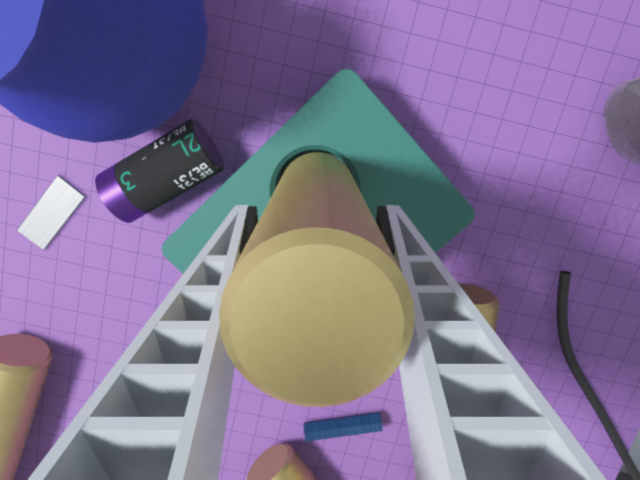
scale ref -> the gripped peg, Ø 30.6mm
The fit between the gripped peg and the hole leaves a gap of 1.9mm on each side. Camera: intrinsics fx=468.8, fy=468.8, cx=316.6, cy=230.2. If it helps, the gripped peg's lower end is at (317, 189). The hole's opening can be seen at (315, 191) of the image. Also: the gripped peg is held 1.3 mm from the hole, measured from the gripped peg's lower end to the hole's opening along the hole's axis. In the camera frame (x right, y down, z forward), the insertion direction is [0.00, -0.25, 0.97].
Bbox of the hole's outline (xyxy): [274, 150, 356, 230]
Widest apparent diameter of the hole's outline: 82 px
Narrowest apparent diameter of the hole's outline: 80 px
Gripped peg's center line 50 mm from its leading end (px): (317, 215)
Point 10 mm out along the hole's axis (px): (315, 195)
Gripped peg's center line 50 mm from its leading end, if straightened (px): (317, 216)
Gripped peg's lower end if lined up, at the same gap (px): (315, 191)
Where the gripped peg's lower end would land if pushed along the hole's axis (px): (317, 188)
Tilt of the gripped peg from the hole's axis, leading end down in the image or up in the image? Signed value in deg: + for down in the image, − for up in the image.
0
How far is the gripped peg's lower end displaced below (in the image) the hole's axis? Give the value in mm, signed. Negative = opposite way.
-1.1
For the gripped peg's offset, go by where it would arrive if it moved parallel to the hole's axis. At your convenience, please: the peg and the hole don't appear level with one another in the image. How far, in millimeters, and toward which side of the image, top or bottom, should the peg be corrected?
Toward the bottom, 1.1 mm
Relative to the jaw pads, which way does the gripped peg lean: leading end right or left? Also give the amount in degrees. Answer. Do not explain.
0°
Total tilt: 0°
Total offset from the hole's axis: 1.4 mm
